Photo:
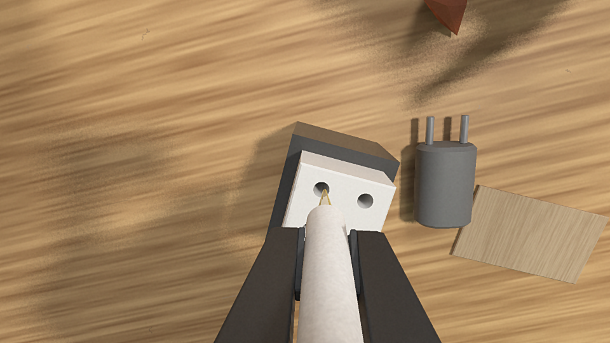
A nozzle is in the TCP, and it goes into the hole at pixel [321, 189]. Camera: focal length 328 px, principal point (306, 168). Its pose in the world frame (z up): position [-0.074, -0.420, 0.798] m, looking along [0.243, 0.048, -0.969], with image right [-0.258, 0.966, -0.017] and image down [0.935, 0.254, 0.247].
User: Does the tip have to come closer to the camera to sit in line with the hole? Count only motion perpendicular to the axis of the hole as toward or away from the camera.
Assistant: No
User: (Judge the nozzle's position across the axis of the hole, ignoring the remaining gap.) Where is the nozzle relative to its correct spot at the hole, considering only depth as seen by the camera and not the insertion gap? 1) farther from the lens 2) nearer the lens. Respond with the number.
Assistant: 2
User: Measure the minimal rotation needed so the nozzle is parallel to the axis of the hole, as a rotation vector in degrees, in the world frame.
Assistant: [0, -5, 0]
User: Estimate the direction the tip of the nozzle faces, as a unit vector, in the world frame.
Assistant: [-0.08, 0.00, -1.00]
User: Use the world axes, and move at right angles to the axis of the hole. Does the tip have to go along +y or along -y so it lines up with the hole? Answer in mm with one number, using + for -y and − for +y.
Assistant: -1
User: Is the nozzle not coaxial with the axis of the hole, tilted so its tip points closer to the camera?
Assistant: Yes
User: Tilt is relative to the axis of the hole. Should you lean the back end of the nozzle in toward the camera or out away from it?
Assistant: toward
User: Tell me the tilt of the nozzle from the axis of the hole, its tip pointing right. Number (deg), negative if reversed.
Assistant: +2
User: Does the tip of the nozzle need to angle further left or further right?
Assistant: Further left
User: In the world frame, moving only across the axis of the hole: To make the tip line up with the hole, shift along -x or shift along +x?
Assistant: +x
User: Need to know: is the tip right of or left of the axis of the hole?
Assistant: Right
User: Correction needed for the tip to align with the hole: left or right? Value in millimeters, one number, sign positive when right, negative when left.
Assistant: -1
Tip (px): (324, 190)
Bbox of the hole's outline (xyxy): [313, 181, 329, 197]
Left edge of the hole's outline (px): (313, 190)
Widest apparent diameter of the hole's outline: 16 px
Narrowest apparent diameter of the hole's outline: 15 px
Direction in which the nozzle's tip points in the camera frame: [0.04, -0.32, 0.95]
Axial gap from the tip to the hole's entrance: 21 mm
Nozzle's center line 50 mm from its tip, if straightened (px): (335, 285)
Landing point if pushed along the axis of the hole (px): (322, 173)
